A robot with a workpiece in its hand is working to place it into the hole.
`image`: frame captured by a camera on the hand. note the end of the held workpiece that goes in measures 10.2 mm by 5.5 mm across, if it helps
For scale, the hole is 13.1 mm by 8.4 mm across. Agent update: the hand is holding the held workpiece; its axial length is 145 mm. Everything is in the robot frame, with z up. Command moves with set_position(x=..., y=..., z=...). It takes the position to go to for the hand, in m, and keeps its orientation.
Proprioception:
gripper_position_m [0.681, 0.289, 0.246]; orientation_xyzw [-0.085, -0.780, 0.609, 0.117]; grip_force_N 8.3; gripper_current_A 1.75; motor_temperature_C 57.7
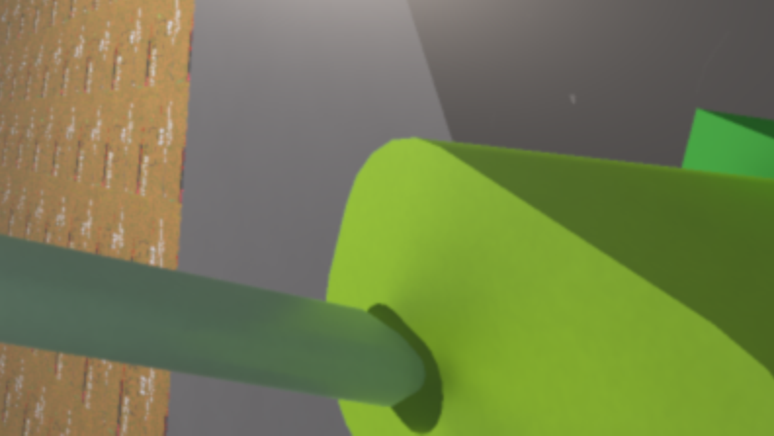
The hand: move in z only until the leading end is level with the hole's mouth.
set_position(x=0.681, y=0.289, z=0.246)
